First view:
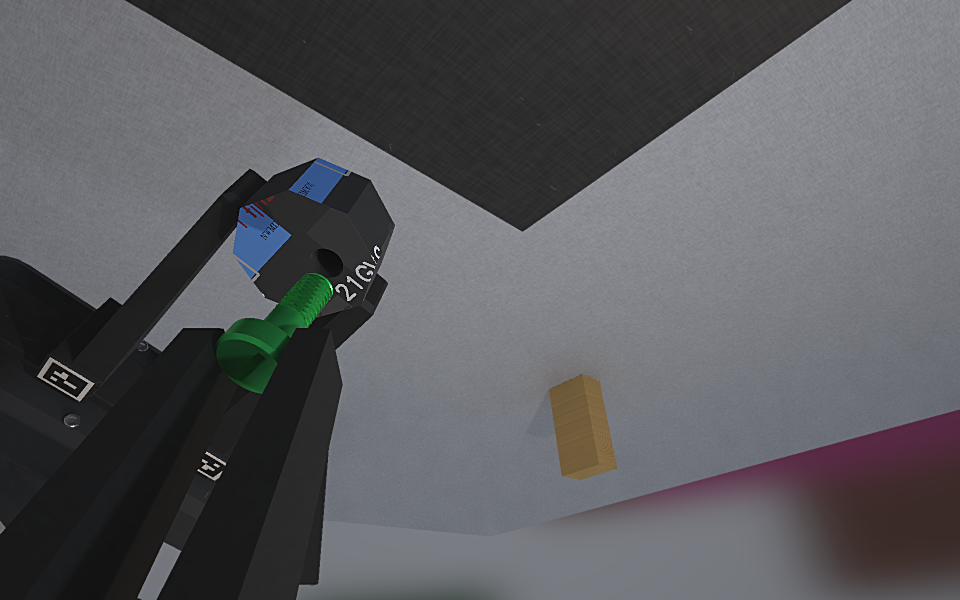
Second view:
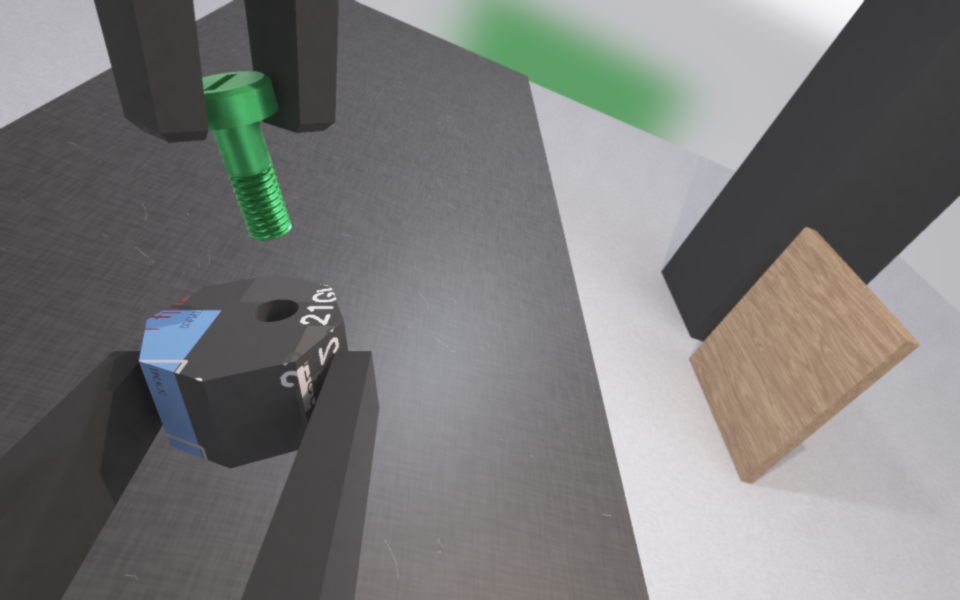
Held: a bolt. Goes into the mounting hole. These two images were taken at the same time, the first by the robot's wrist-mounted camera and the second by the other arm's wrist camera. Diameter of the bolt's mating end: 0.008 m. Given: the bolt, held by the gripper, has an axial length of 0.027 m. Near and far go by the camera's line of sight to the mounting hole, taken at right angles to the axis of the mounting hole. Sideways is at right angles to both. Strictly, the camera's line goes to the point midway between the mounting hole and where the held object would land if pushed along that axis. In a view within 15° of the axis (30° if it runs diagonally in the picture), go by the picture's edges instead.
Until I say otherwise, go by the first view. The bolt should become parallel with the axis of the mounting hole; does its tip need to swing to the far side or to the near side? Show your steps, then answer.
Tip at [317, 286]
20 mm back along its center line: [270, 342]
If it were straight, that would be at [282, 343]
The difference has a component of 5.2 px to the far side
At about 3.49 px/mm, that's 5.2 / 3.49 = 1.5 mm
Its rear end leans asin(1.5 / 20) = 4° that way, so its tip points to the near side
=> far side
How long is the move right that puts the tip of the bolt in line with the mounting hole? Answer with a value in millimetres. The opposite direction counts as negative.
-1.1
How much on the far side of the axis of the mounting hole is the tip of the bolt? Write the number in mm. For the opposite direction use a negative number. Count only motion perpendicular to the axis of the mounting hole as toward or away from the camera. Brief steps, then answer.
The first view: tip at [317, 286], mounting hole at [326, 263]
The second view: tip at [271, 231], mounting hole at [276, 310]
Let g be the gap along the axis, d the offset away from the first view's camera, and s the offset to the right in the first view
s ≈ 1.1 mm
In the first view it looks 5.4 mm out along the axis: 0.63 g + 0.78 d = 5.4
In the second view it looks 14.9 mm out along the axis: 0.87 g - 0.47 d - 0.11 s = 14.9
Solving: g = 14.6 mm, d = -4.9 mm
=> -4.9
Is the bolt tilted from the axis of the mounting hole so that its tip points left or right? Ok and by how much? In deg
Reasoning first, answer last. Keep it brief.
Tip at [317, 286]
20 mm back along its center line: [270, 342]
If it were straight, that would be at [282, 343]
The difference has a component of 10.3 px left
At about 5.25 px/mm, that's 10.3 / 5.25 = 2.0 mm
Its rear end leans asin(2.0 / 20) = 6° that way, so its tip points right
=> 6° right
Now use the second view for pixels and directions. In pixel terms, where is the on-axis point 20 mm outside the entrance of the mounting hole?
[255, 214]
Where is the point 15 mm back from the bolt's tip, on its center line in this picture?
[245, 155]
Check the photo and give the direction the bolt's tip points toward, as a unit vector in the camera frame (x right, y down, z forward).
[0.08, 0.81, 0.57]
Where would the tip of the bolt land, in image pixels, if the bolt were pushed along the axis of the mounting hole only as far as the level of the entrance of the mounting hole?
[284, 297]
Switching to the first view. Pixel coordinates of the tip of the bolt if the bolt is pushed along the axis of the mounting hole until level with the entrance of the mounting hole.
[338, 252]
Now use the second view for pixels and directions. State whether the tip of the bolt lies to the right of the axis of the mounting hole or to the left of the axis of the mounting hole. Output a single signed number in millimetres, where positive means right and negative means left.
+2.1
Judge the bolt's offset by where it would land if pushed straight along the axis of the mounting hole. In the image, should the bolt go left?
Yes
